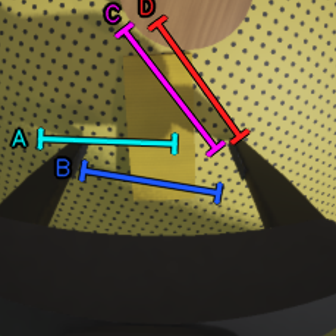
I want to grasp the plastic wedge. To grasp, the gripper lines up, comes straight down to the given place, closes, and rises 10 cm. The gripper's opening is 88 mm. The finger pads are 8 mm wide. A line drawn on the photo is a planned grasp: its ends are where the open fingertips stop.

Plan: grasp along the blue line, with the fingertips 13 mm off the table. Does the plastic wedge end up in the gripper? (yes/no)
yes
